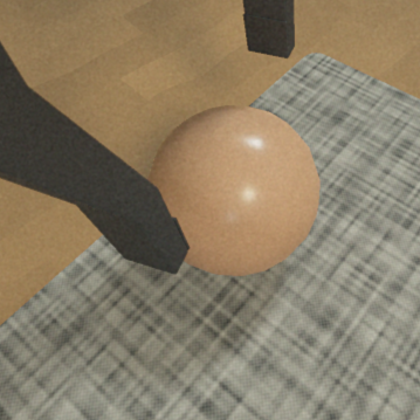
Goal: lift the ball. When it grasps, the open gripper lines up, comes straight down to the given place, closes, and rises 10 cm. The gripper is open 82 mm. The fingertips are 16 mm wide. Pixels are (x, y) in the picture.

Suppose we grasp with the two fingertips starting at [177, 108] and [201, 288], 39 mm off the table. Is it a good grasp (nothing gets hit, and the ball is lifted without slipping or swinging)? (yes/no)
yes
